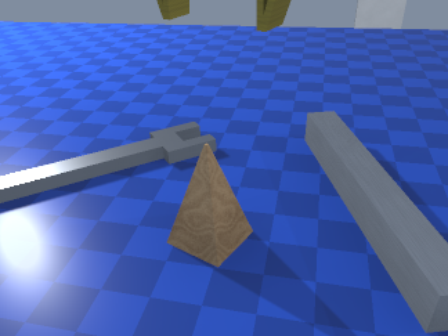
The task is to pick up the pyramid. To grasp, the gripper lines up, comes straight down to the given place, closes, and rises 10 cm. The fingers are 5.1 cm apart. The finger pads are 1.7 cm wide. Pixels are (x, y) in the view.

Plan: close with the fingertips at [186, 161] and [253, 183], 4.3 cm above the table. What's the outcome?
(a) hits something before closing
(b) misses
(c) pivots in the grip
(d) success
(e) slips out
d
